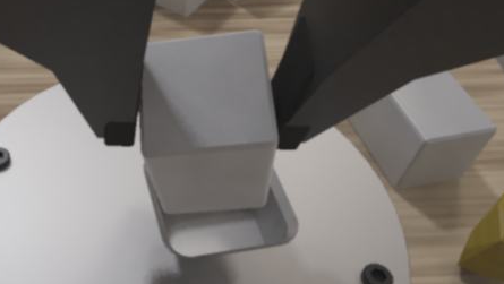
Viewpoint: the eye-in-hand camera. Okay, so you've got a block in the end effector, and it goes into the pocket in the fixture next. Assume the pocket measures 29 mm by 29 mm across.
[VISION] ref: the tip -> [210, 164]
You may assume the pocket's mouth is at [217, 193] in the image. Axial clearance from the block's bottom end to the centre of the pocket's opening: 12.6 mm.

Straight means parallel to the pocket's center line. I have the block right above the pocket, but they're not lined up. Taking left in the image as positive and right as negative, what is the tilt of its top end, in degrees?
6°
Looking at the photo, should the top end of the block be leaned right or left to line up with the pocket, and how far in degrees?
Right, 6°
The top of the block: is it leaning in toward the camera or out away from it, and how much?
In toward the camera, 20 degrees
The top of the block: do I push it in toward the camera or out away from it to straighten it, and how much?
Out away from the camera, 20 degrees
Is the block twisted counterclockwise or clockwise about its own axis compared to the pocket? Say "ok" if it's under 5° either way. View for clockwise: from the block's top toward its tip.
clockwise
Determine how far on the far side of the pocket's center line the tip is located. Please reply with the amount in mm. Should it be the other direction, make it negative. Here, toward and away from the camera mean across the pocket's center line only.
-1.6
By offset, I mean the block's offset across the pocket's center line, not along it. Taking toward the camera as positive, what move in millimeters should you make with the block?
-1.6 mm
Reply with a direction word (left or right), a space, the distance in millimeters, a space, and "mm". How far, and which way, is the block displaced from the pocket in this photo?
left 3.3 mm
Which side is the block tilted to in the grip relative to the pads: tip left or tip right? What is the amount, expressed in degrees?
12° right
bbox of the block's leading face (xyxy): [161, 118, 262, 211]
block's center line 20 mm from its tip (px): [206, 128]
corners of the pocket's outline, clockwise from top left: [147, 156], [254, 141], [296, 235], [175, 254]
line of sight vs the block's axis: 21°
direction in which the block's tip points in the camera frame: [0.18, 0.37, 0.91]
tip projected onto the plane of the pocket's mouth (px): [203, 195]
